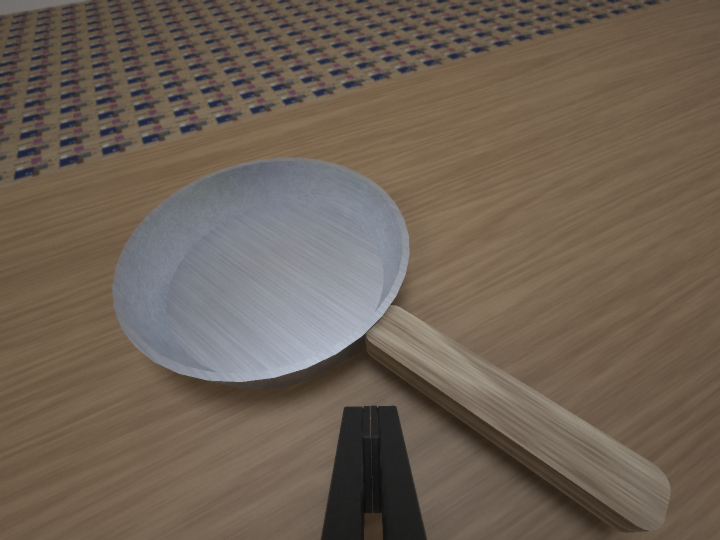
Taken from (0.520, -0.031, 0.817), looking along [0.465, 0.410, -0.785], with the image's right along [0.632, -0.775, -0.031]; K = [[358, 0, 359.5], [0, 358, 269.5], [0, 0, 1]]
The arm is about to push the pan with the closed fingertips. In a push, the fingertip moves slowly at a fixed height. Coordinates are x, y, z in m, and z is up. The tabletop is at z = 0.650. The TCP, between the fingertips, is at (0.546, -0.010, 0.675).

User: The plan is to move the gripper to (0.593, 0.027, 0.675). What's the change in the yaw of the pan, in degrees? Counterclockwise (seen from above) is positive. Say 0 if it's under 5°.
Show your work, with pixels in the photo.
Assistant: The push goes from (370, 436) to (371, 300).
In the photo, it goes mostly up.
The center of mass is at (286, 276). Projected to the push's height, it's at (281, 259).
The push's line passes right of the center of mass.
Pushing up, right of the center of mass, turns it counterclockwise.
Answer: 16
